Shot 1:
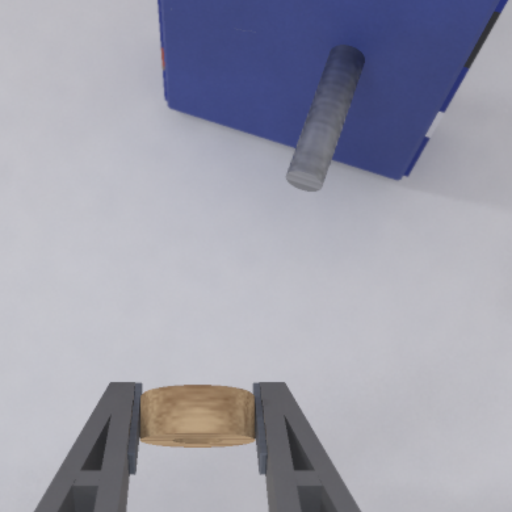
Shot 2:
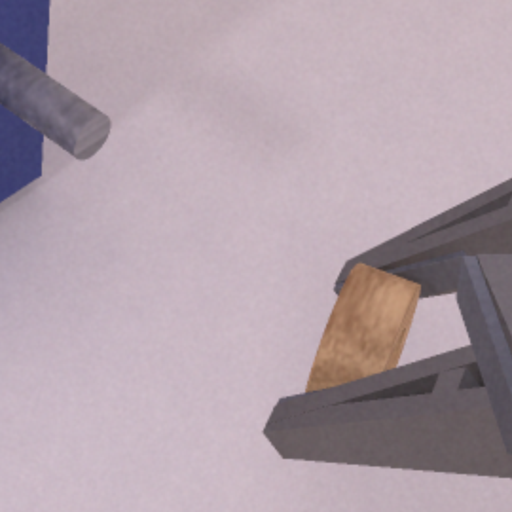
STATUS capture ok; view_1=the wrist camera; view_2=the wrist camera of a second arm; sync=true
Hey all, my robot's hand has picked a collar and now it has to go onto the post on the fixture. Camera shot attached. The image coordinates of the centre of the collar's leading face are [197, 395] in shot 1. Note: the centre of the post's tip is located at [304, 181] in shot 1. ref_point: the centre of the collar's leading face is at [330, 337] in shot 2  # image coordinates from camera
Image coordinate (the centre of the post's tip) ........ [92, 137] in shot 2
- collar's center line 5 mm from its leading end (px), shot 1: [197, 427]
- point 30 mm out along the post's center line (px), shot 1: [248, 341]
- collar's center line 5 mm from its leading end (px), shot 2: [374, 354]
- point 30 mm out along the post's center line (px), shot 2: [279, 267]
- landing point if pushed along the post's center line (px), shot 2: [66, 149]
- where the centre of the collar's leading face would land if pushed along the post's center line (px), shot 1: [278, 170]

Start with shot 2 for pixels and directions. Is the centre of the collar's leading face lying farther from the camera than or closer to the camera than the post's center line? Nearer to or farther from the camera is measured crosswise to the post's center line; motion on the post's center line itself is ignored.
closer

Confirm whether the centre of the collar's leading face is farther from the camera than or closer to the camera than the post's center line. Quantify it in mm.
4 mm closer

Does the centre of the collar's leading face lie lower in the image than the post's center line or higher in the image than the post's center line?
lower

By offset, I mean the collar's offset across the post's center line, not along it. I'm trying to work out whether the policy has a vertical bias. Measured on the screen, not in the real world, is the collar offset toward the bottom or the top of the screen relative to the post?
Bottom

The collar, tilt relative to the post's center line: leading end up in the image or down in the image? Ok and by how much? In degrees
15° down

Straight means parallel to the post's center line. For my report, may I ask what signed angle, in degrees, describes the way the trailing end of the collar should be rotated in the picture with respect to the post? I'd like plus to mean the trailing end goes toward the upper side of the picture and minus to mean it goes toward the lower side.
-15°

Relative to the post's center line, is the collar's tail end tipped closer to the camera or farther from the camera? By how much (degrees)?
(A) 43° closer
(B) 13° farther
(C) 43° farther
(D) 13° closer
B

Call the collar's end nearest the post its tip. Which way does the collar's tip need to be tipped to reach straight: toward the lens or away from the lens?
Away from the lens, by 13°.
